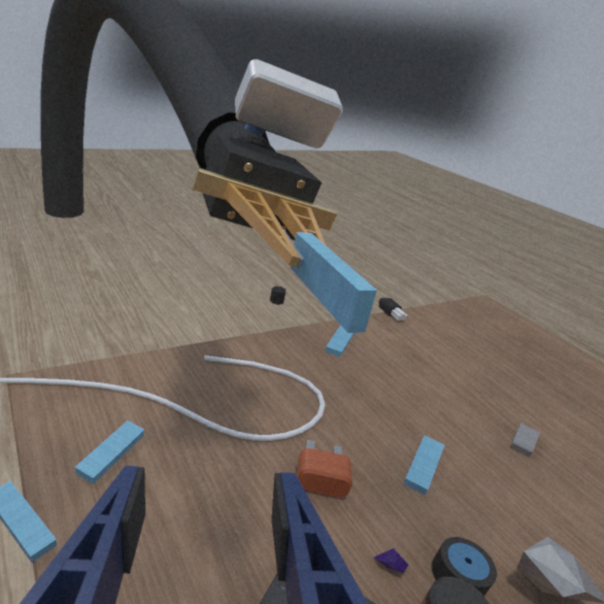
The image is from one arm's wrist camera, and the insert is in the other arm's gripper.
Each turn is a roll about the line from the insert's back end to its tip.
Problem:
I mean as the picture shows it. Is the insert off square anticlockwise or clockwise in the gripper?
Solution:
anticlockwise
